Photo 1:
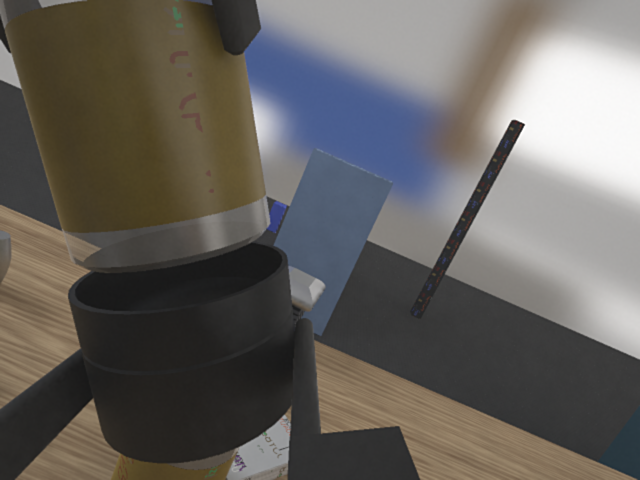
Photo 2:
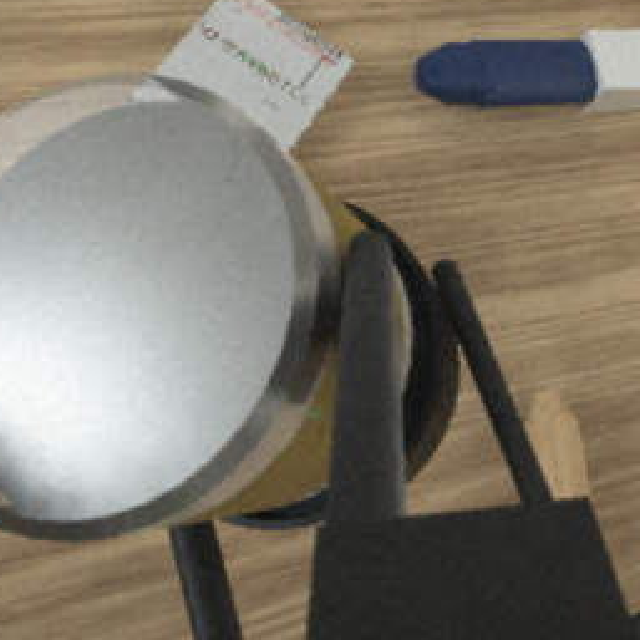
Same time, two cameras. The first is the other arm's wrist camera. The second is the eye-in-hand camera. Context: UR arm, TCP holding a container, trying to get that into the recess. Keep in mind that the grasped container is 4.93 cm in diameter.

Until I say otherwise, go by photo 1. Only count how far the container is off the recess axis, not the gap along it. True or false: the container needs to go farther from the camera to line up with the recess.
False

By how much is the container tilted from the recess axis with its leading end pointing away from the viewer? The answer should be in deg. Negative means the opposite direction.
-1

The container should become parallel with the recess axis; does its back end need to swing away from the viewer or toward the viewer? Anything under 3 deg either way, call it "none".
none

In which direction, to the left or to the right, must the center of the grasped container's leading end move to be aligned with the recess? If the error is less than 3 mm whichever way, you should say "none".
none
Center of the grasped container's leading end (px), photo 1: (178, 242)
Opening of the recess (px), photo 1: (184, 268)
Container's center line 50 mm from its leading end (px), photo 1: (133, 36)
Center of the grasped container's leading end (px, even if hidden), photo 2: (263, 342)
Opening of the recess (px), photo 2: (281, 351)
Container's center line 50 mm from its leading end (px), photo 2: (139, 303)
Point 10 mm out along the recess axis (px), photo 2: (267, 346)
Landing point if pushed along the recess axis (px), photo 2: (273, 346)
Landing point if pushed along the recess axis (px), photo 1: (182, 267)

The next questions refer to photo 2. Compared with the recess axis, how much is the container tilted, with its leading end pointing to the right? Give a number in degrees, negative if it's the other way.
3

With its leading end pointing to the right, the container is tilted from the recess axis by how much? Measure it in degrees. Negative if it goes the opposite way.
3

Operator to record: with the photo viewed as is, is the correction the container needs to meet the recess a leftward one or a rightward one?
Rightward

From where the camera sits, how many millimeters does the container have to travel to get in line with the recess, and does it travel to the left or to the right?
1.4 mm, to the right
